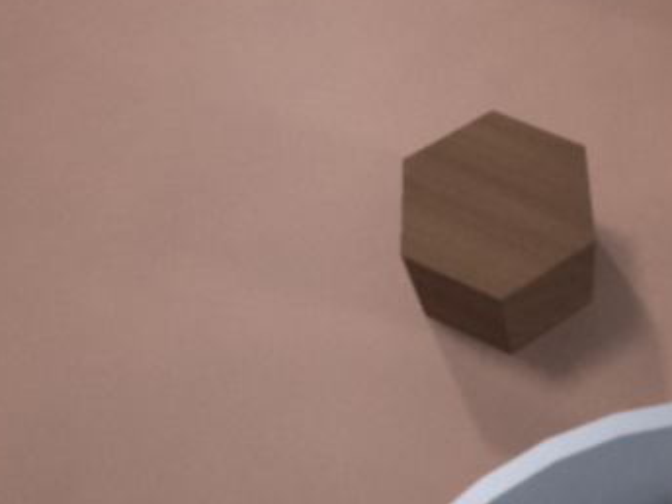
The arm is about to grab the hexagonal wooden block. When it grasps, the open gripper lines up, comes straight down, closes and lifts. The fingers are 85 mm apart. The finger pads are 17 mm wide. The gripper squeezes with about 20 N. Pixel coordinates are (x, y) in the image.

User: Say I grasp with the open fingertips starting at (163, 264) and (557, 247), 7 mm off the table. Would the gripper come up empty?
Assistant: Yes
